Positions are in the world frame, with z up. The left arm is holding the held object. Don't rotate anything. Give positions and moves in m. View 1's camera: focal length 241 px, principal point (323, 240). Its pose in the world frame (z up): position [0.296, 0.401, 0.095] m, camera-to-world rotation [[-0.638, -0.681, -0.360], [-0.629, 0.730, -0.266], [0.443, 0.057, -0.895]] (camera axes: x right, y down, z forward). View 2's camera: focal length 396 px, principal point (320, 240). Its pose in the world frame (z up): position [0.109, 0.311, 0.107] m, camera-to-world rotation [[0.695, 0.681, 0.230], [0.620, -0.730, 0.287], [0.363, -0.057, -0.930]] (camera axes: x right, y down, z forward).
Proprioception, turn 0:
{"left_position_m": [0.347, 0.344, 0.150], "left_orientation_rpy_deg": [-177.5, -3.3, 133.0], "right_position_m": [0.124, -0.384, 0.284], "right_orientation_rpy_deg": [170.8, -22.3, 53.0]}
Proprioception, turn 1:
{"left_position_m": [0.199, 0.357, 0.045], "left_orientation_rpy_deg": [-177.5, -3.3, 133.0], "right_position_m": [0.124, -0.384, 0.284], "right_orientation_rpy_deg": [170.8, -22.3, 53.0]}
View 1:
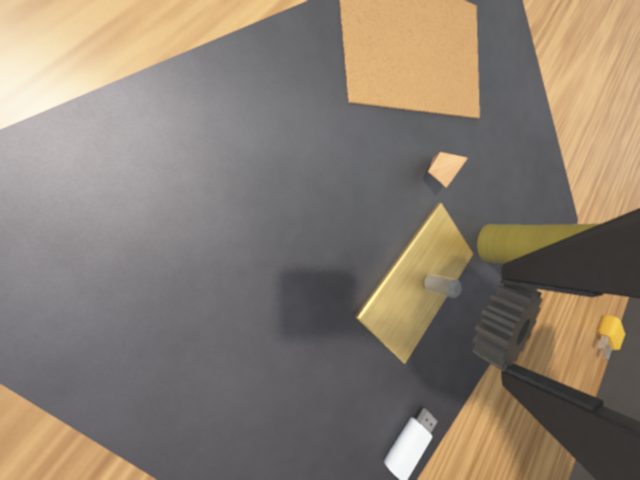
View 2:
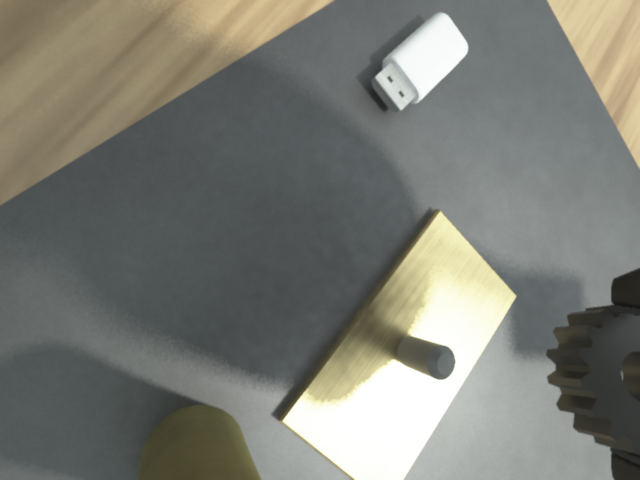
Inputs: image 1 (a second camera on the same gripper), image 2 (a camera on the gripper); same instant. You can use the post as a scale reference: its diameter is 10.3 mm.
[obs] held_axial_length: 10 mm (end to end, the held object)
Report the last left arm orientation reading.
[-177.5, -3.3, 133.0]
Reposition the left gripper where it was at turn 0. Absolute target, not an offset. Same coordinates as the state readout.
[0.347, 0.344, 0.150]
